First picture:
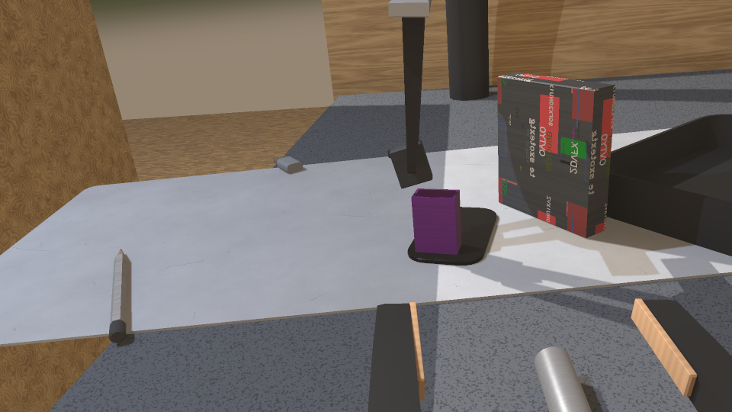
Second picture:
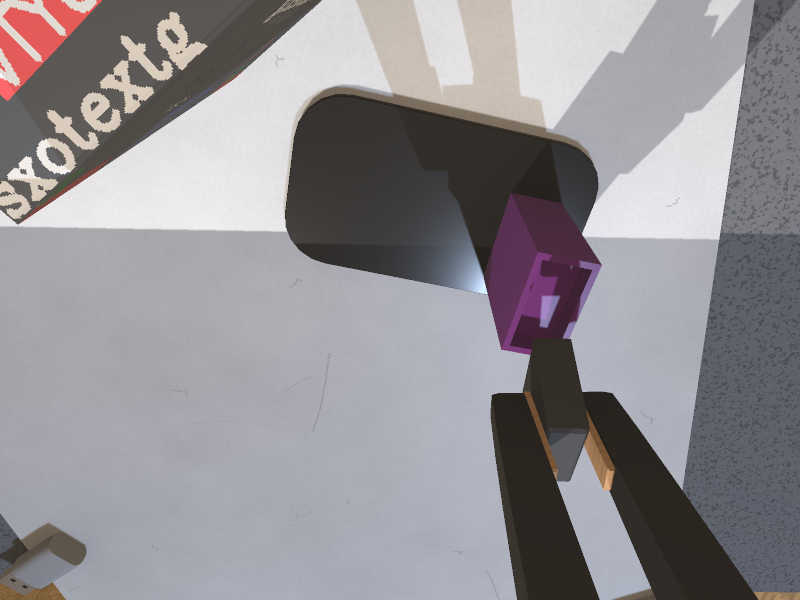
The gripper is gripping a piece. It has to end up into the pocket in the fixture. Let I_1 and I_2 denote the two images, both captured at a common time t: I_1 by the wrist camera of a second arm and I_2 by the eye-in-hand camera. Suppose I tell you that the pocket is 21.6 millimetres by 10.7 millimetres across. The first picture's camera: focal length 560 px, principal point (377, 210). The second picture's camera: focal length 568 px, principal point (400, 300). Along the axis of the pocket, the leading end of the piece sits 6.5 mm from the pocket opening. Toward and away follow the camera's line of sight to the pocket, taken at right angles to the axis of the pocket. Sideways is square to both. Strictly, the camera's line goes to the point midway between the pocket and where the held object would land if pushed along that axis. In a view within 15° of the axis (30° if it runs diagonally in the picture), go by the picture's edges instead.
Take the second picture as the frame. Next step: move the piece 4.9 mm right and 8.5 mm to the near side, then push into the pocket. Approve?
No. Tilt the piece's back end 8.1° right and 11.9° to the near side, pivoting on its leading end. Twist it 13.0° clockwise, as seen from its back end. Then make that move, and push it straight in.

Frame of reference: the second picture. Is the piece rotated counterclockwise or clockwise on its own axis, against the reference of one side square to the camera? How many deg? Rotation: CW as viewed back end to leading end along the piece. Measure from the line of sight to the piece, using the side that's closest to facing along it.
Clockwise, 14.3°
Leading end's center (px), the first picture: (417, 182)
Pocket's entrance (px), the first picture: (435, 193)
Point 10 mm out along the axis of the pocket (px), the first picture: (434, 176)
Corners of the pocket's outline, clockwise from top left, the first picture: (419, 189), (456, 190), (452, 197), (414, 196)
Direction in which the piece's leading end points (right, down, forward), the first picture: [0.33, 0.90, 0.30]
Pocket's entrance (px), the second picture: (549, 309)
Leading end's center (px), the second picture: (544, 364)
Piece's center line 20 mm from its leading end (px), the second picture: (558, 449)
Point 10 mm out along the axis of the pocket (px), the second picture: (560, 335)
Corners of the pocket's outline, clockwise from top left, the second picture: (542, 259), (592, 269), (555, 354), (509, 345)
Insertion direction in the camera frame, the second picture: [0.01, -0.51, 0.86]
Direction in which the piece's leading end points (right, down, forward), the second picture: [0.06, -0.70, 0.71]
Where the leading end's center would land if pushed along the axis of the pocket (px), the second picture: (538, 347)
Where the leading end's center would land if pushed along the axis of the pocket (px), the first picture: (418, 193)
